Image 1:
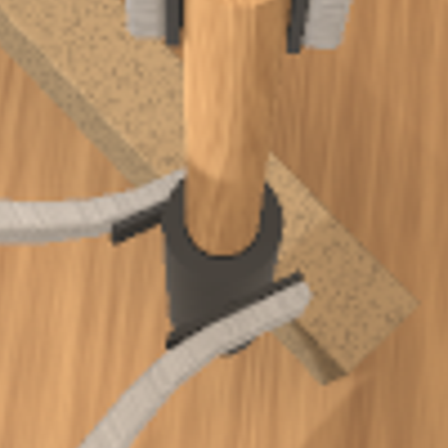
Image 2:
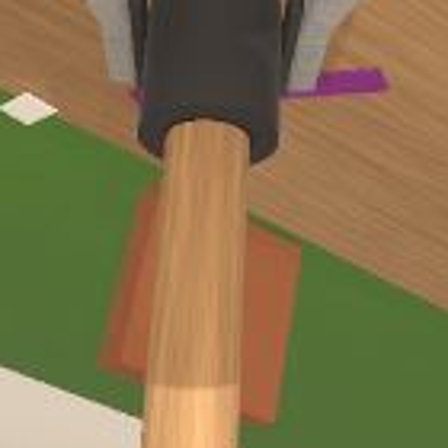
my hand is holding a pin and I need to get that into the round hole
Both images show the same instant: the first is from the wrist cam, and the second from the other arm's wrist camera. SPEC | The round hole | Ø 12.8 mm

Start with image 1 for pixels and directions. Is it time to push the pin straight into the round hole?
Yes. It's lined up and straight, so guide it straight in.

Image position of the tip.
x=222, y=221

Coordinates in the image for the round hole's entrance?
x=222, y=221

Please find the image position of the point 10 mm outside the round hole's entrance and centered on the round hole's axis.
x=223, y=200

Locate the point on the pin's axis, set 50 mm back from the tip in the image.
x=230, y=94

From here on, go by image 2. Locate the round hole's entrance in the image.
x=207, y=139

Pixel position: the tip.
x=207, y=140

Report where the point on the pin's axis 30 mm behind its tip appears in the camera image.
x=194, y=357

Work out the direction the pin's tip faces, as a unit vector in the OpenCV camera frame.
[0.10, -0.89, 0.44]

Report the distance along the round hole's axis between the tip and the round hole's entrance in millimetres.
0.2 mm

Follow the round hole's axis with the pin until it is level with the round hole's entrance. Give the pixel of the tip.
x=207, y=139

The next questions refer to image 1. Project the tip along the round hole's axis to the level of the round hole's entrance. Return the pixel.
x=222, y=221

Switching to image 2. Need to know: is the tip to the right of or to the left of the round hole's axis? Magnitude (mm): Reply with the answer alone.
0.0 mm
